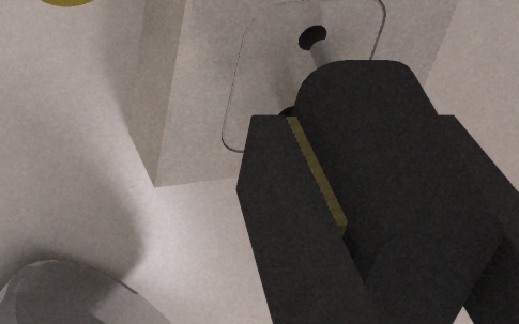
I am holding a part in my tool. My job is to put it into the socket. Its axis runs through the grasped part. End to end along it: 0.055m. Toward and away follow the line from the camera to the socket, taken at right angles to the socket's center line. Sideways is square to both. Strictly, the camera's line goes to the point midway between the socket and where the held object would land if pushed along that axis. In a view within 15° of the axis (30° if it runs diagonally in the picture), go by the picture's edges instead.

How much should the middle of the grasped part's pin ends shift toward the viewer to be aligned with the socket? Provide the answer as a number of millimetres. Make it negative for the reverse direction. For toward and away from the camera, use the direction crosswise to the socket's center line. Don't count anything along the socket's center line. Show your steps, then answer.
Tip at (308, 87), socket at (300, 79)
Gap along the axis ≈ 2.4 mm
Pushed straight in, it lands at (303, 81)
Its miss has a component of 3.4 px away from the viewer
Scale that way ≈ 3.56 px/mm
Offset = 3.4 / 3.56 = 1.0 mm
So: 1.0
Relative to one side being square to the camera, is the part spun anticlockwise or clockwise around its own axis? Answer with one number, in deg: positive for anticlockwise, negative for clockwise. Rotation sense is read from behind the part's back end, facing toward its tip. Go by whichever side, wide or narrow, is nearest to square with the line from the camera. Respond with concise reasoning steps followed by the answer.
Across its tip, its midline runs from (298, 87) to (319, 87)
Square to the camera, that would run from (298, 92) to (319, 83)
So it's rolled about 30° clockwise
So: -30
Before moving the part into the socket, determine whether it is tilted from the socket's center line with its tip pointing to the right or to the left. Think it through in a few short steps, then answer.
Tip at (308, 87)
50 mm back along its center line: (394, 286)
If it were straight, that would be at (454, 275)
The difference has a component of 54.3 px to the left
At about 6.89 px/mm, that's 54.3 / 6.89 = 7.9 mm
Its back end leans asin(7.9 / 50) = 9° that way, so its tip points to the right
So: right
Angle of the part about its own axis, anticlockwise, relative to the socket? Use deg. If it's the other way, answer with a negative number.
1
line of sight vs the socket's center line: 45°
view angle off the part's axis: 41°
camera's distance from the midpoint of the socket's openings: 17.9 cm
